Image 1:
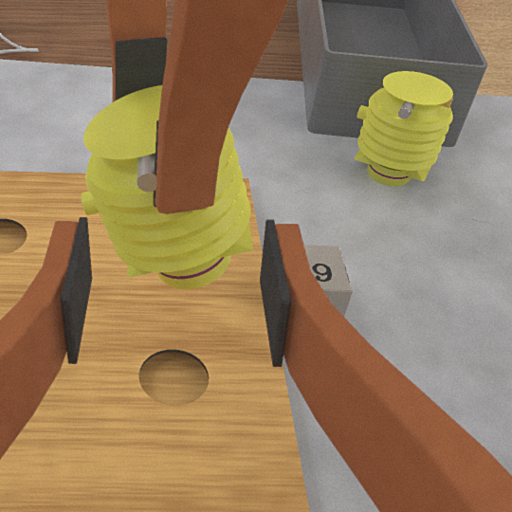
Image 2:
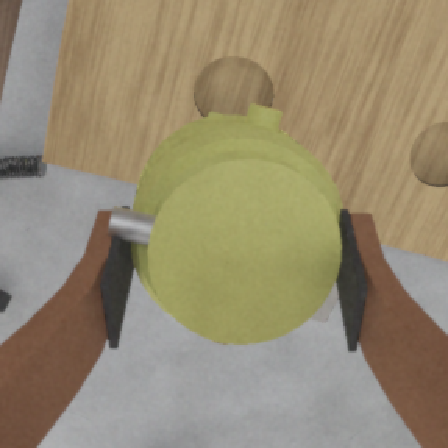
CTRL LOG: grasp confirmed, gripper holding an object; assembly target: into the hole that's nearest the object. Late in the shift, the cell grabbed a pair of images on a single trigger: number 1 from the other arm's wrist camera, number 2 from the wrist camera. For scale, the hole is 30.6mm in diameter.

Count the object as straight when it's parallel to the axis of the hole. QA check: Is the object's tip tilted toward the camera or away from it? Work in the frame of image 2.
The tip is tilted 18° away from the camera.

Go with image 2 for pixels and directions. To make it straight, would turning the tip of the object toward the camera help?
Yes

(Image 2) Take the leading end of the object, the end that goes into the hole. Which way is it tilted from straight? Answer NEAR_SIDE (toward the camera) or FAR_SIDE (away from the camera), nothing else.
FAR_SIDE

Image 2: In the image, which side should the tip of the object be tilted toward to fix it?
Right

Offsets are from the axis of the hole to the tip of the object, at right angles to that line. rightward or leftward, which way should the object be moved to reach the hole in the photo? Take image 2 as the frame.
rightward

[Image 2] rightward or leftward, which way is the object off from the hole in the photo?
leftward

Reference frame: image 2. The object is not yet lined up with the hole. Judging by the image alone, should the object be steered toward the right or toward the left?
Toward the right

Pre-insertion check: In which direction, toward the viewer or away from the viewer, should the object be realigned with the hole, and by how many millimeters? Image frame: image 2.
Toward the viewer, 2.8 mm

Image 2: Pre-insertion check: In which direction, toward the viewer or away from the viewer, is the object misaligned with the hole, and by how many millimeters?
Away from the viewer, 2.8 mm

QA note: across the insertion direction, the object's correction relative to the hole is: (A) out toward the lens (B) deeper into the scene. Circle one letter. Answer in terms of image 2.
A
